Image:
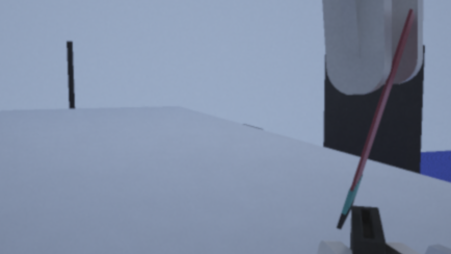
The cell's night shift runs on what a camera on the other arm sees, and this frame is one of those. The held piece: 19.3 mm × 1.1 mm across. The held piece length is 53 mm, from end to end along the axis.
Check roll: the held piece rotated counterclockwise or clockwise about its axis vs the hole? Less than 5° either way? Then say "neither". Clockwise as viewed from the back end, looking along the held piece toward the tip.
Clockwise
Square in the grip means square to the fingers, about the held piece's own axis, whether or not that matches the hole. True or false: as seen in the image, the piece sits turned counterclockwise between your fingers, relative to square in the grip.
True
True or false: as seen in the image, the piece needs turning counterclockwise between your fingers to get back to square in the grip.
False
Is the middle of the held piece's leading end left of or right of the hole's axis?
Left
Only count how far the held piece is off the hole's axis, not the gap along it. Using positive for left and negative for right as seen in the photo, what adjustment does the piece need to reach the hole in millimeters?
-5.5 mm
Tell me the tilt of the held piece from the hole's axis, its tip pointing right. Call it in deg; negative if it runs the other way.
-14.9
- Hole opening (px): (366, 222)
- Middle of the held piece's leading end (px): (344, 217)
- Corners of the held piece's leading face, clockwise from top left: (348, 206), (352, 207), (340, 229), (336, 228)
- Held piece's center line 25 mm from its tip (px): (374, 125)
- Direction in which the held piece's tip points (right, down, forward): [-0.23, 0.94, 0.24]
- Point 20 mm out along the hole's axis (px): (370, 146)
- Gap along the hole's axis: 1.1 mm
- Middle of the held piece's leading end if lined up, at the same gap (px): (367, 218)
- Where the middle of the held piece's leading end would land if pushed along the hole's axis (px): (344, 221)
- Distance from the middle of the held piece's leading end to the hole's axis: 5.5 mm
